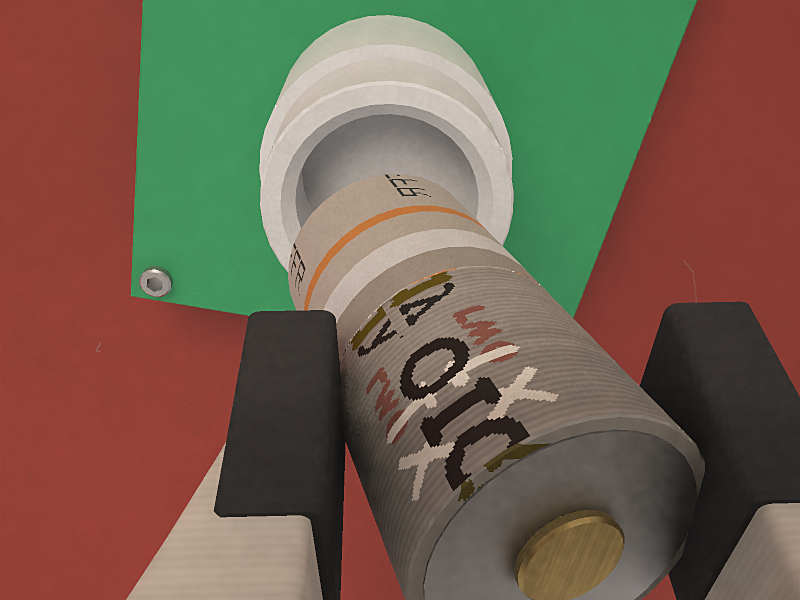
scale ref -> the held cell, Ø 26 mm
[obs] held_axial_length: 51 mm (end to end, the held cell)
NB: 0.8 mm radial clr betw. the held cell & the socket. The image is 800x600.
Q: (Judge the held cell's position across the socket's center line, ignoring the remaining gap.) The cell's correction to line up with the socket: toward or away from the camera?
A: Toward
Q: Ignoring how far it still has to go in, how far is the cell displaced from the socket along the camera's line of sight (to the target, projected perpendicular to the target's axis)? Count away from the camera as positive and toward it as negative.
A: +2.0 mm
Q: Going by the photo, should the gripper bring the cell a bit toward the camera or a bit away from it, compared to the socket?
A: A bit toward the camera, 2.0 mm.
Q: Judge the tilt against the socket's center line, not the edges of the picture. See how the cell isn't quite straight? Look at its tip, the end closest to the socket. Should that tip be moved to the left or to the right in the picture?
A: Right
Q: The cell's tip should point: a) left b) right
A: b
